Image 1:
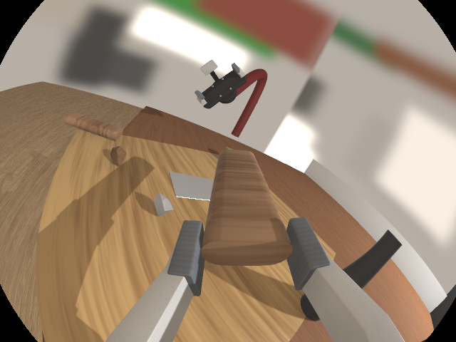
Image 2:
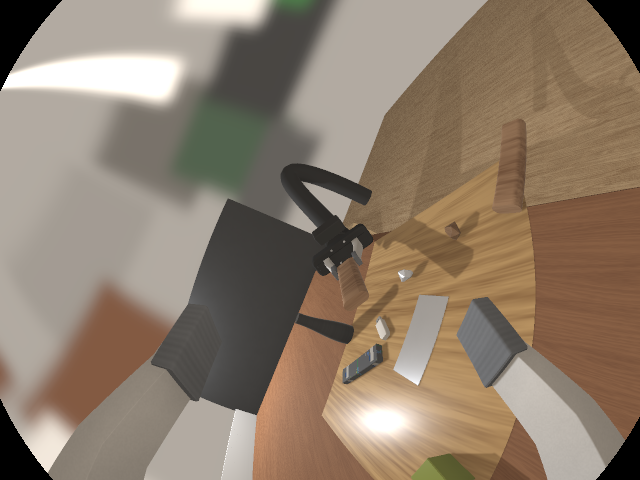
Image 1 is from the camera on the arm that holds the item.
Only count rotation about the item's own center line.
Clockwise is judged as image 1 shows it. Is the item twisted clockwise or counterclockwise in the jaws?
clockwise

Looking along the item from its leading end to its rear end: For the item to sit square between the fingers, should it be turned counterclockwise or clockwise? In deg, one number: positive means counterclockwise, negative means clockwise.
-5
